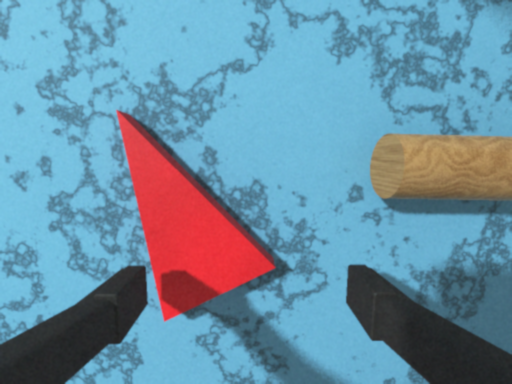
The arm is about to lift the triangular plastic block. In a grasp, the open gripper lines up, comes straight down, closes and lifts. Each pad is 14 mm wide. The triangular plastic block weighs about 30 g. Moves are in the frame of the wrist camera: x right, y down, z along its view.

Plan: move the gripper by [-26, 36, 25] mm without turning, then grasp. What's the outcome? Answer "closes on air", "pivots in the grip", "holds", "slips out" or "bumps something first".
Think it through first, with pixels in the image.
Open fingertips: [116, 338] and [278, 337]
Their height above the table: 6 mm
Way in: clear.
Between the pads: nothing. They close 6 mm to the side of it.
Answer: closes on air

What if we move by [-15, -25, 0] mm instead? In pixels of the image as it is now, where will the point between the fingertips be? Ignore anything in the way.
[210, 223]

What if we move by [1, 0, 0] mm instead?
[251, 284]
